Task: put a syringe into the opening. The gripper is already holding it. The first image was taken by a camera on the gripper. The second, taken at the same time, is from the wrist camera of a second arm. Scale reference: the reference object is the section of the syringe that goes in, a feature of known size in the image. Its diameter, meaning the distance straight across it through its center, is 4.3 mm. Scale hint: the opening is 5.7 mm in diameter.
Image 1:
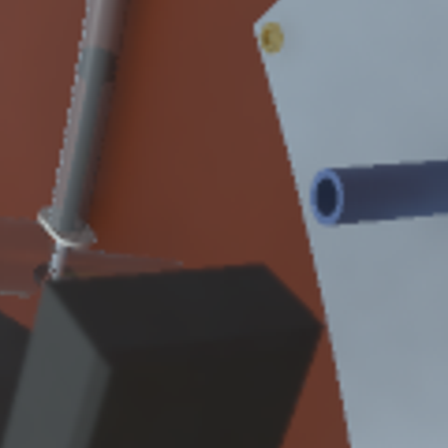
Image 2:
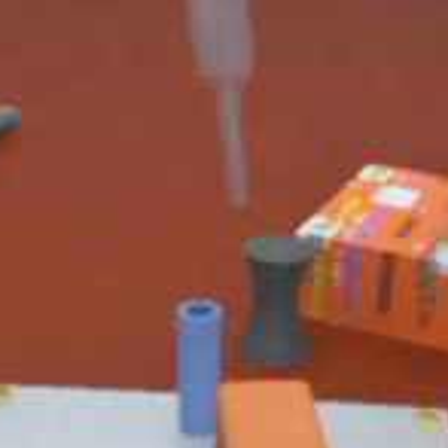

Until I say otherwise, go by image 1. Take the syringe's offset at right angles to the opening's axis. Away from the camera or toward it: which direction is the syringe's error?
Away from the camera.

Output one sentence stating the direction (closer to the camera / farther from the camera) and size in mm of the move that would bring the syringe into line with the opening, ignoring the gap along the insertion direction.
Move it 3.5 mm closer to the camera.

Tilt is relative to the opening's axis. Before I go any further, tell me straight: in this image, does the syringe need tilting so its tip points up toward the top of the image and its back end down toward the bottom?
Yes

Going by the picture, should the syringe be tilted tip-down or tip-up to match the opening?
tip-up

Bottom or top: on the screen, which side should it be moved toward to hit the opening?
top

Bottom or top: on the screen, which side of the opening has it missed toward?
bottom
